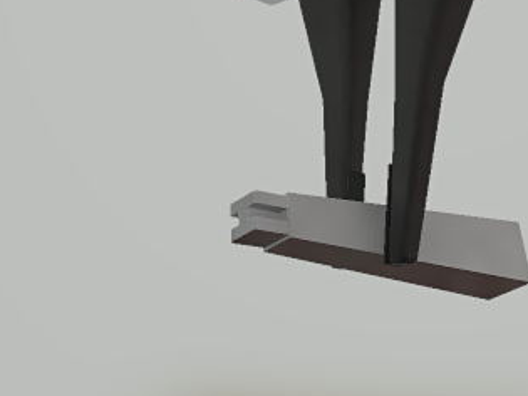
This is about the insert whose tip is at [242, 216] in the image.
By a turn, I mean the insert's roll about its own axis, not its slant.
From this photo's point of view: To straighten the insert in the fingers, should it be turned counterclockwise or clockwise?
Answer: Clockwise
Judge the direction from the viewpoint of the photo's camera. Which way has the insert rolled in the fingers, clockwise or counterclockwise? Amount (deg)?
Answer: Counterclockwise, 15°
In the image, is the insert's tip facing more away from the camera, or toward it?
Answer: Toward
